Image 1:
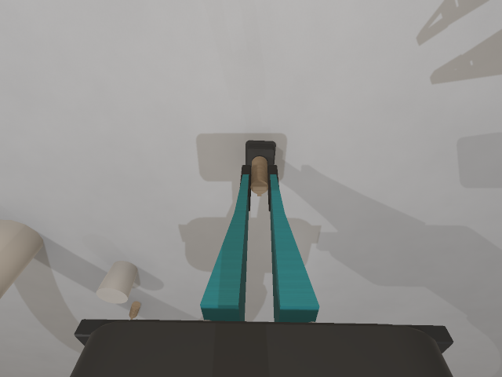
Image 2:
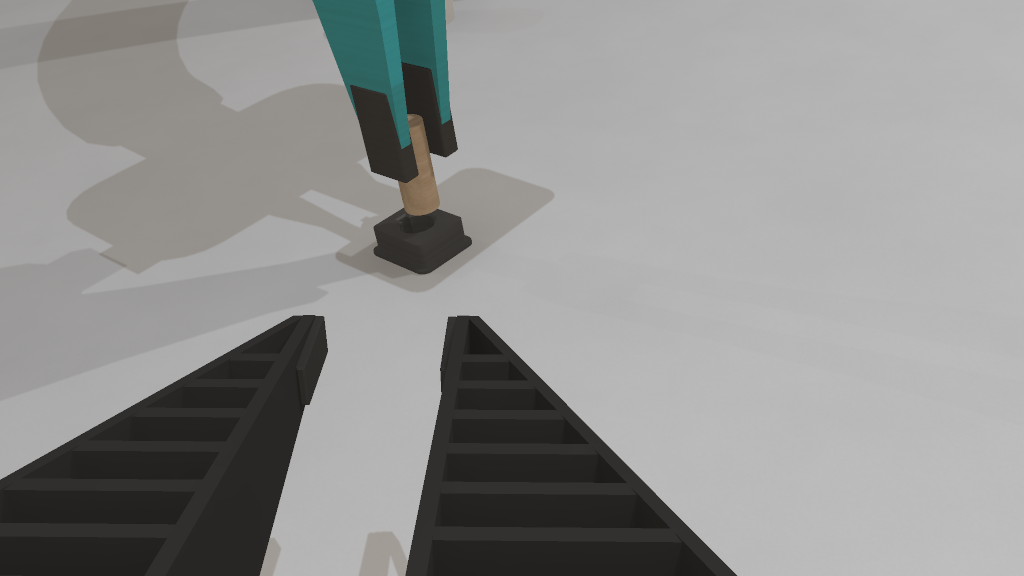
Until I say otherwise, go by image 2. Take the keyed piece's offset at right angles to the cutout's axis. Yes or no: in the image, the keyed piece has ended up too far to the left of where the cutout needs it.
No
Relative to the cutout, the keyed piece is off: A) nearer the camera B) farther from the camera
A
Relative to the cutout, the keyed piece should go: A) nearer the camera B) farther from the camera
B
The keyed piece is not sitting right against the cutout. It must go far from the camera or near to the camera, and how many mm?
Far from the camera, by 3.1 mm.
